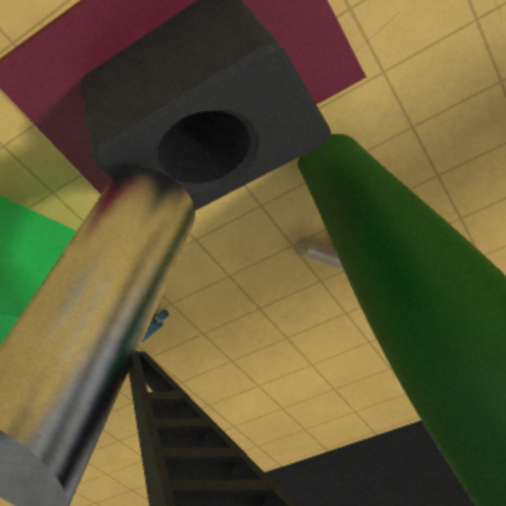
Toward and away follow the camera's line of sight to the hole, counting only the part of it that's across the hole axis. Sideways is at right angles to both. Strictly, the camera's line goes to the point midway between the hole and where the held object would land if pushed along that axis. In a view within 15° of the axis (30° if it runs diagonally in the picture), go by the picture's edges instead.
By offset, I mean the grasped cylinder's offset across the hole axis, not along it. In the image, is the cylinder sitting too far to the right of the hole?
No

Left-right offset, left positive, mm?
20.5 mm

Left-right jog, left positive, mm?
-20.5 mm

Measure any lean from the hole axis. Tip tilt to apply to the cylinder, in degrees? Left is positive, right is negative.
+27°

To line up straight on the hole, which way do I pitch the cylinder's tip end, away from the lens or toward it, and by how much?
Toward the lens, 13°

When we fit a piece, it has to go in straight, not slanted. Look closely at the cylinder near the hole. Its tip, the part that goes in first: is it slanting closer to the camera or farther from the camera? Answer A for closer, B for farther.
B

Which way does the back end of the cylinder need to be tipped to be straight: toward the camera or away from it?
The back end needs to be tipped away from the camera.

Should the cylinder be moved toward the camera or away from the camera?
toward the camera

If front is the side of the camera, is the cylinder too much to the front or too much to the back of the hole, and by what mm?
Too much to the back, 4.8 mm.

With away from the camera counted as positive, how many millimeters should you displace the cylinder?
-4.8 mm
